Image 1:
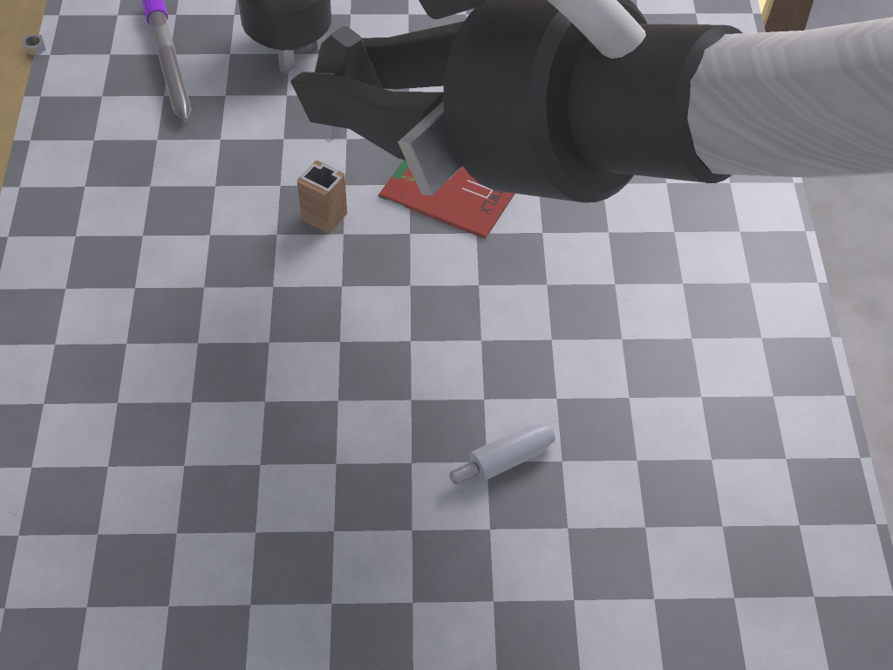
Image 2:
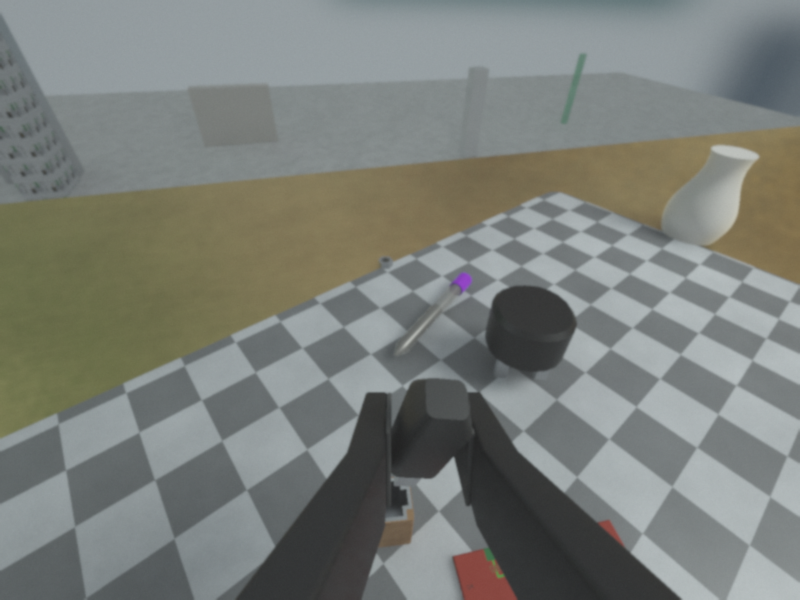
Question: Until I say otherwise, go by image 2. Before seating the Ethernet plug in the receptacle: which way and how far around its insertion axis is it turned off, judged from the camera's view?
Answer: clockwise 6°

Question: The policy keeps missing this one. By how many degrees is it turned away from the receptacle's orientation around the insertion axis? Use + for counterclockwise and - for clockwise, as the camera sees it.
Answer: -6°

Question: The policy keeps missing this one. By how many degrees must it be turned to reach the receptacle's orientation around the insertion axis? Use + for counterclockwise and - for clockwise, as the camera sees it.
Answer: 6°

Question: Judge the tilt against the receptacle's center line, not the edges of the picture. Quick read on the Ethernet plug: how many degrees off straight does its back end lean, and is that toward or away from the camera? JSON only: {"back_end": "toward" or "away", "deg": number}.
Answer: {"back_end": "toward", "deg": 10}

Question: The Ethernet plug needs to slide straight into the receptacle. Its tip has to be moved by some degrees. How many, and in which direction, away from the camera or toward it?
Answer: 10 degrees, toward the camera.

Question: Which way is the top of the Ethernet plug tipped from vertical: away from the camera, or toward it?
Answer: toward

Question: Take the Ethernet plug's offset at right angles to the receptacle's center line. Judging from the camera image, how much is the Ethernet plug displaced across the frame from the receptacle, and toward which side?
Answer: 3.9 mm toward the right

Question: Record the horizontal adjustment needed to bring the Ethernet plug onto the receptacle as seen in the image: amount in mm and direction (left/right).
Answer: 3.9 mm left

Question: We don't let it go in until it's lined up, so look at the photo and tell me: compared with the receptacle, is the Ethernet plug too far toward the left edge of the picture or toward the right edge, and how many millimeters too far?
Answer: Toward the right edge, 3.9 mm

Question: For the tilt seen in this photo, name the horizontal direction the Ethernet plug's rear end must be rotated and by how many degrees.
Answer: Left, 9°
